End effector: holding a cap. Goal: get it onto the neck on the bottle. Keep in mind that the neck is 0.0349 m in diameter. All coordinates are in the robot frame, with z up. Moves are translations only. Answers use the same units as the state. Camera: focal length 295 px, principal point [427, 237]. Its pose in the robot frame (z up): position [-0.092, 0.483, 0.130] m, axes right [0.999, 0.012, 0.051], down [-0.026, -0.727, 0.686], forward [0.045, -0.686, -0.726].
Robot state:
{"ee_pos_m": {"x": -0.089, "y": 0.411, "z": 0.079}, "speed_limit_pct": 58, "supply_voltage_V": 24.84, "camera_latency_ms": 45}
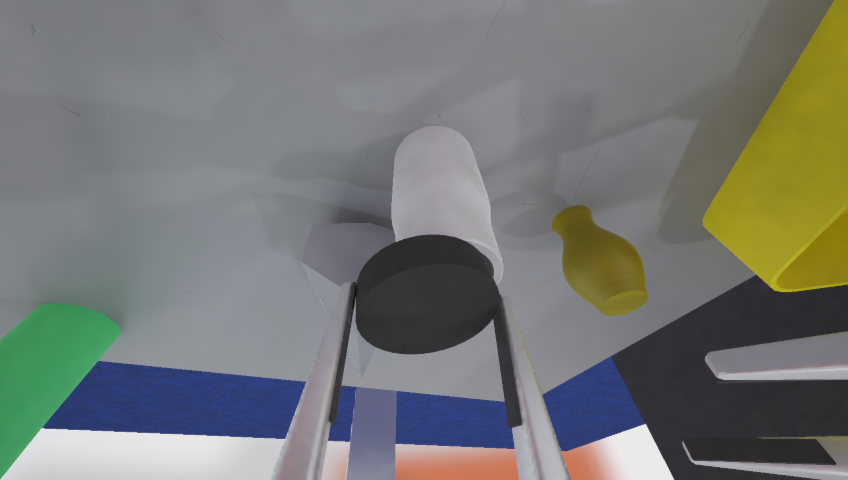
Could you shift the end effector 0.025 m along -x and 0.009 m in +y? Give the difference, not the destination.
{"x": -0.025, "y": 0.009, "z": 0.000}
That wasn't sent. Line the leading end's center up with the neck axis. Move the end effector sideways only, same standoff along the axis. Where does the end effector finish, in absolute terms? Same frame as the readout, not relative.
{"x": -0.081, "y": 0.410, "z": 0.079}
